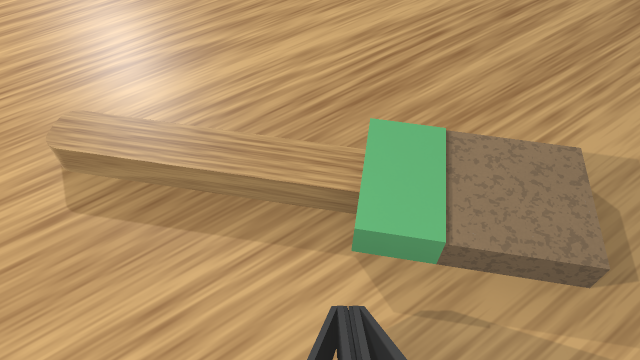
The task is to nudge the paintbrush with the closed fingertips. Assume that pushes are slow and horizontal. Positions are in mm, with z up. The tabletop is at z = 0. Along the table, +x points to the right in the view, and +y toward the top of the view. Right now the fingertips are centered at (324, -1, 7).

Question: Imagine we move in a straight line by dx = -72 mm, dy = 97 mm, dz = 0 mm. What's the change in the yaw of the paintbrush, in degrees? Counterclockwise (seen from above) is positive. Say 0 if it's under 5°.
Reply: -22
